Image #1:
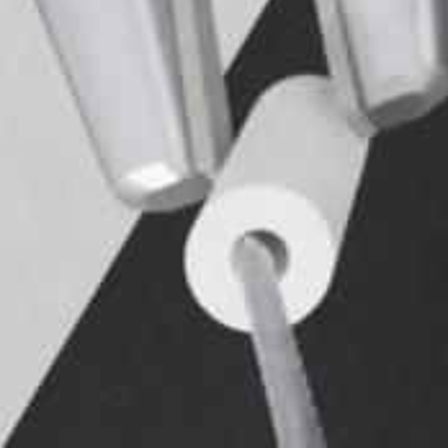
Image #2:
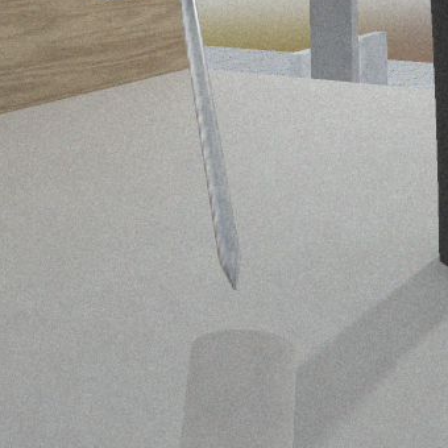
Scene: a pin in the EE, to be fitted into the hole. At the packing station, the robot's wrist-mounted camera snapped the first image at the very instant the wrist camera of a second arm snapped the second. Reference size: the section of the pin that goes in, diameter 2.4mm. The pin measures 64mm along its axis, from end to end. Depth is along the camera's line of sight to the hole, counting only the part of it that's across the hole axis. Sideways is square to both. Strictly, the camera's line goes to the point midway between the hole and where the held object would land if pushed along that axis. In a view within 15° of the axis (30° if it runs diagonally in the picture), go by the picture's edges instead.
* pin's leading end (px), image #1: (247, 238)
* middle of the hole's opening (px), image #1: (259, 258)
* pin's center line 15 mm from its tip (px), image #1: (272, 333)
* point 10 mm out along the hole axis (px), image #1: (237, 316)
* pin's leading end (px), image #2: (234, 289)
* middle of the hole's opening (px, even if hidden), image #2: (244, 350)
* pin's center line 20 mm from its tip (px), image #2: (211, 145)
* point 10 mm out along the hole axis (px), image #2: (251, 260)
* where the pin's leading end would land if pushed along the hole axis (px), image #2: (230, 337)
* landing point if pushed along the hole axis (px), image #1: (258, 211)
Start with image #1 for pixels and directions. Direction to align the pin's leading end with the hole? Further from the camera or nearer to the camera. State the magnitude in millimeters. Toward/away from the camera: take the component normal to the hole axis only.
3 mm further
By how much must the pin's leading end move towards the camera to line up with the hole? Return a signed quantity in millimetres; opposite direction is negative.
-3
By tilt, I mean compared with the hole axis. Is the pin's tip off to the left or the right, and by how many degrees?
The left, 15.1°
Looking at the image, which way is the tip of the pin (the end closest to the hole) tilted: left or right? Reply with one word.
left
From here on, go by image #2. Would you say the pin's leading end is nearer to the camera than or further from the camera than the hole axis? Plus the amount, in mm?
3 mm nearer
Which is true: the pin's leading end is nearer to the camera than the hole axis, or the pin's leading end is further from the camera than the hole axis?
nearer
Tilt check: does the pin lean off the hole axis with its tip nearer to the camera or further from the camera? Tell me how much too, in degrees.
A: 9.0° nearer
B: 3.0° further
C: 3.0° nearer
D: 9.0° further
A
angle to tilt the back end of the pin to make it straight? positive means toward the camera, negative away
+9.0°
